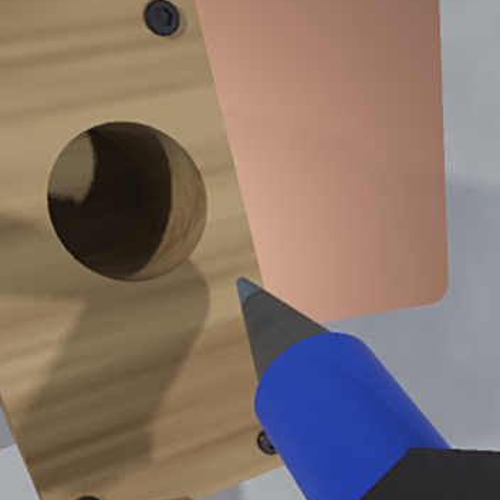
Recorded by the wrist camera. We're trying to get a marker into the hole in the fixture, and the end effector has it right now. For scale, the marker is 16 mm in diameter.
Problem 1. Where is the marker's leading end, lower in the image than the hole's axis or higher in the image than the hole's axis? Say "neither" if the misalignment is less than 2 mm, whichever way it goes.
Lower

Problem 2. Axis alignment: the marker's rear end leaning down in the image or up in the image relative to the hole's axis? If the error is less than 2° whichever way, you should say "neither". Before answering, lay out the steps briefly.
Leading end at (241, 282)
30 mm back along its center line: (333, 411)
If it were straight, that would be at (335, 317)
The difference has a component of 93.9 px down in the image
At about 8.76 px/mm, that's 93.9 / 8.76 = 10.7 mm
Its rear end leans asin(10.7 / 30) = 21° that way, so its leading end points up in the image
Final answer: Down

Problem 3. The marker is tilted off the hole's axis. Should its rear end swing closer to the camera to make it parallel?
Yes

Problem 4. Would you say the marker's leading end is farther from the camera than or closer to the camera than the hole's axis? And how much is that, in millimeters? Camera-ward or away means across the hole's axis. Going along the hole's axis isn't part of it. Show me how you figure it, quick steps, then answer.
Leading end at (241, 282), hole at (131, 203)
Gap along the axis ≈ 16.7 mm
Pushed straight in, it lands at (204, 268)
Its miss has a component of 88.2 px farther from the camera
Scale that way ≈ 6.69 px/mm
Offset = 88.2 / 6.69 = 13.2 mm
Final answer: 13.2 mm farther
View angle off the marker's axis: 37°
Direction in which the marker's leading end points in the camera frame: [-0.48, -0.60, 0.64]
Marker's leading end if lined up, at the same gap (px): (161, 210)
